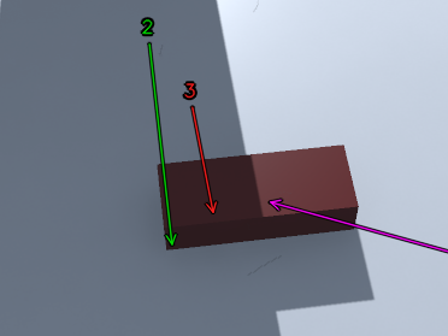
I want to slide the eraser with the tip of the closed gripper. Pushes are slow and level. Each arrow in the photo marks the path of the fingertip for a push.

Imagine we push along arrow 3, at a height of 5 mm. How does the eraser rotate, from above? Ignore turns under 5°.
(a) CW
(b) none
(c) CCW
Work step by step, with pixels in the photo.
The push goes from (192, 107) to (213, 212).
In the photo, it goes mostly down.
The center of mass is at (256, 197).
The push's line passes left of the center of mass.
Pushing down, left of the center of mass, turns it counterclockwise.
Answer: c
